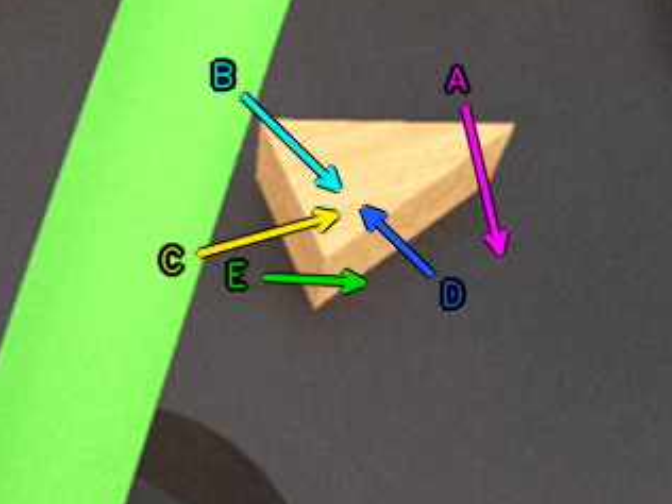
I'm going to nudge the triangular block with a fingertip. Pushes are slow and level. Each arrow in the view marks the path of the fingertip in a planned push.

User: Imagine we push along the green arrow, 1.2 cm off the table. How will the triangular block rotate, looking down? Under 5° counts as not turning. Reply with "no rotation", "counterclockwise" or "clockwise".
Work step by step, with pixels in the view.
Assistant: The push goes from (266, 277) to (361, 282).
In the view, it goes mostly right.
The center of mass is at (361, 192). Projected to the push's height, it's at (359, 203).
The push's line passes below the center of mass.
Pushing right, below the center of mass, turns it counterclockwise.
Answer: counterclockwise
